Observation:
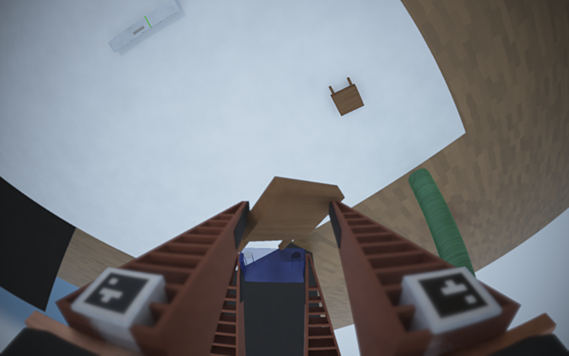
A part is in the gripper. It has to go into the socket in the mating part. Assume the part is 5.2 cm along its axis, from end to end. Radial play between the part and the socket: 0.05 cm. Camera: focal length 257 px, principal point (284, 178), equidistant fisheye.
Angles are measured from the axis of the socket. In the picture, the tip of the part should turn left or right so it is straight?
right

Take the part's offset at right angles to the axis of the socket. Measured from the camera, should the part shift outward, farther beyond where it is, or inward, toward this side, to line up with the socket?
Outward

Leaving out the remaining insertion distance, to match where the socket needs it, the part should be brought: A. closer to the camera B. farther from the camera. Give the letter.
B

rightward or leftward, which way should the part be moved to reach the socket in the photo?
rightward

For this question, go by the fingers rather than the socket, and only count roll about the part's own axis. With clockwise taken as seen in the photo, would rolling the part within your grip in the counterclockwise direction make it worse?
Yes

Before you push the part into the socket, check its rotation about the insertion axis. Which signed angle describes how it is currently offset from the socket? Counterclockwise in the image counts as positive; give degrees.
+26°
